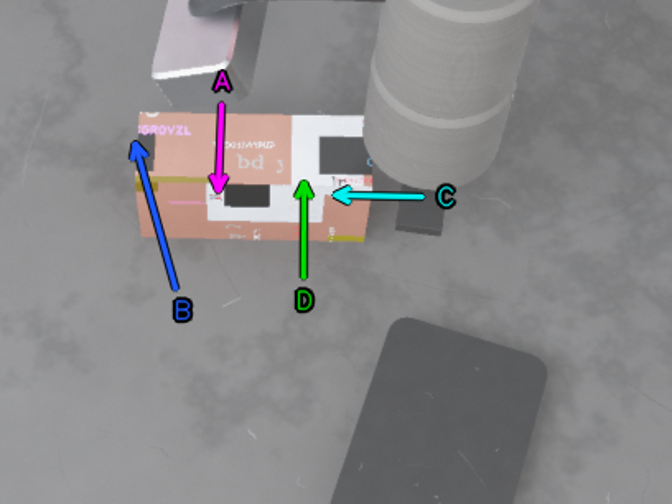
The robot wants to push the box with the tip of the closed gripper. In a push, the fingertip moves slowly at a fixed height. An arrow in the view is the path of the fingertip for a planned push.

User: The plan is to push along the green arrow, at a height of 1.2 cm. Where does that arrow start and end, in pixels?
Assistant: From (303, 277) to (304, 183)

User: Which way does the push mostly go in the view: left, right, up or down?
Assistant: up

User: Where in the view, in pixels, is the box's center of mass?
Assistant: (253, 178)

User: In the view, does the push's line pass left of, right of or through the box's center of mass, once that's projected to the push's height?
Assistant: Right of it

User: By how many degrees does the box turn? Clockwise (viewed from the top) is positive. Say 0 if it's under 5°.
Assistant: -37
